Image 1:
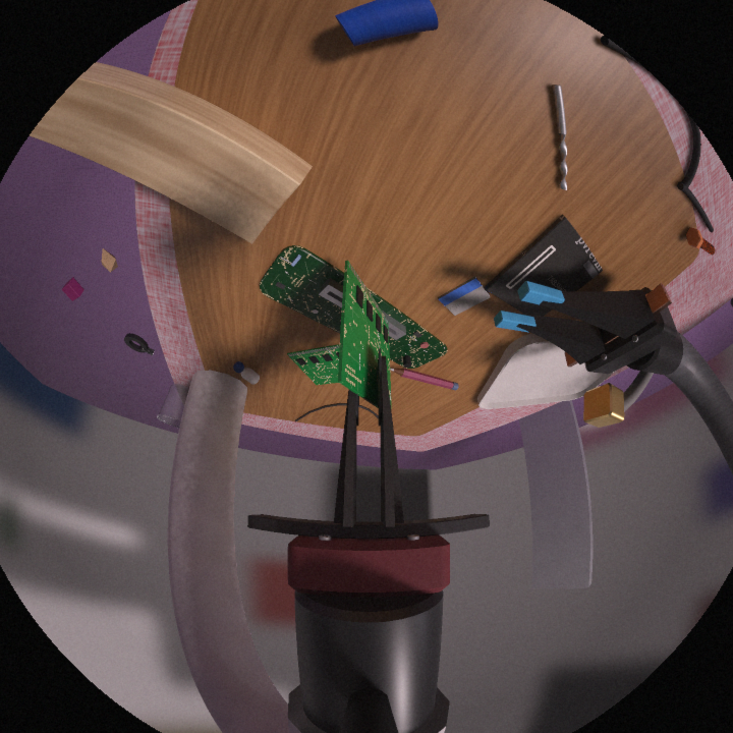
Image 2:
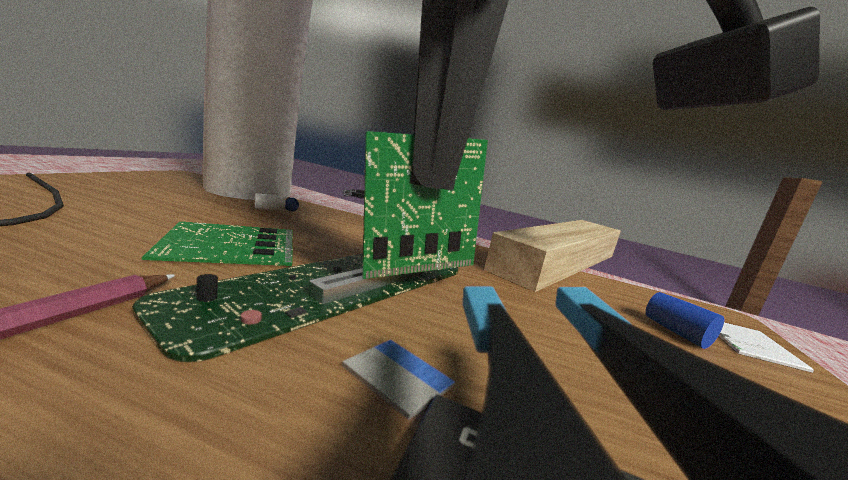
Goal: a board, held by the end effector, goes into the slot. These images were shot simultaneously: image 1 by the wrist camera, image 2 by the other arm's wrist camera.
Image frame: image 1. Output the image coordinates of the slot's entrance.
(366, 315)
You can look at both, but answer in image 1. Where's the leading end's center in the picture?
(369, 294)
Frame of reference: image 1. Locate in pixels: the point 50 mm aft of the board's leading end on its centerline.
(370, 368)
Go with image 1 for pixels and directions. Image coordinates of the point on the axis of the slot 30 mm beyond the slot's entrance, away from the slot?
(366, 350)
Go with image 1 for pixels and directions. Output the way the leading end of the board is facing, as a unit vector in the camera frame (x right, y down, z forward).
[0.00, -0.93, 0.38]
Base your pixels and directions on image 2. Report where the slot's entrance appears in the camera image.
(375, 270)
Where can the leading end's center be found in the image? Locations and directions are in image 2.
(421, 271)
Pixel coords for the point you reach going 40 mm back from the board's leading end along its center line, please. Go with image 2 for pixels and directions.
(427, 195)
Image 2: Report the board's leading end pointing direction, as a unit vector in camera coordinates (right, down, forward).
[-0.07, 0.96, 0.28]
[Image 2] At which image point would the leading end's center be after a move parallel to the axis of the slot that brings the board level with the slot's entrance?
(420, 278)
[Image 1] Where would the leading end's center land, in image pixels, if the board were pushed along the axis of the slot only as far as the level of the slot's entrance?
(369, 290)
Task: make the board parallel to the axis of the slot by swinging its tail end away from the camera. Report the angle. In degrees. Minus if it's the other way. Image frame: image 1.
-6
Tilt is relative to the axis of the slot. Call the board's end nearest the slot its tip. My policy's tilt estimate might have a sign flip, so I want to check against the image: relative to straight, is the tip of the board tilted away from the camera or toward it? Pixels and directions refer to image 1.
The tip is tilted toward the camera.
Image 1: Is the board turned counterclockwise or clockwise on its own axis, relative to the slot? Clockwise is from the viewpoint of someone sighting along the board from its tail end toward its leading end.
Clockwise
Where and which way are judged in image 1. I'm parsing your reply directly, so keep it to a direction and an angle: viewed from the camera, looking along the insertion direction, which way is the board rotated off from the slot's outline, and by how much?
clockwise 24°
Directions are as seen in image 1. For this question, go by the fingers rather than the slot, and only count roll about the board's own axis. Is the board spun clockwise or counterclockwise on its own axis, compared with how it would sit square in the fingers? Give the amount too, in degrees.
Counterclockwise, 23 deg
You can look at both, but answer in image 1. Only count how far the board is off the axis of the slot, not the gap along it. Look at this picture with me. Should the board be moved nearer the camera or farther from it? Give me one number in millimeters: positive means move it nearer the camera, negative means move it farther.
-24 mm
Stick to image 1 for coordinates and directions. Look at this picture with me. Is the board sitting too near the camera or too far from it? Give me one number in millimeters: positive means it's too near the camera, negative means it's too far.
+24 mm
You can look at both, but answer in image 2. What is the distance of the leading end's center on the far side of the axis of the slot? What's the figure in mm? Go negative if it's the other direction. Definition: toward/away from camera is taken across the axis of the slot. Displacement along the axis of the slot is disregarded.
0
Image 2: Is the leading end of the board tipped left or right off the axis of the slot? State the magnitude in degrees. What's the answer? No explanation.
Right, 6 deg
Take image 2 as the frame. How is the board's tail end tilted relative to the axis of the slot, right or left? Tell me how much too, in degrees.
Left, 6 deg
